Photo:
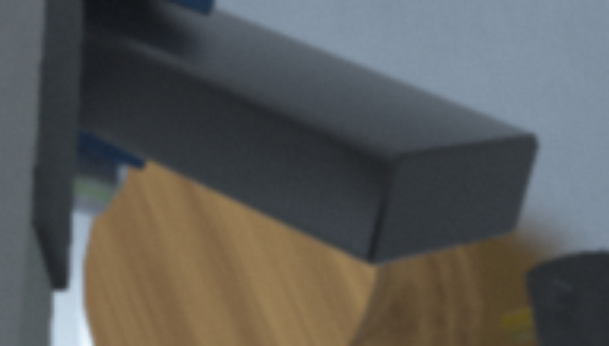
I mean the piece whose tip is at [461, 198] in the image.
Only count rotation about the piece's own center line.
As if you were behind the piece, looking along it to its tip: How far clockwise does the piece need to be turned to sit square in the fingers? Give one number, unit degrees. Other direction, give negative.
-17

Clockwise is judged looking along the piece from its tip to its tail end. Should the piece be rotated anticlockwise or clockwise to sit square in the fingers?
clockwise
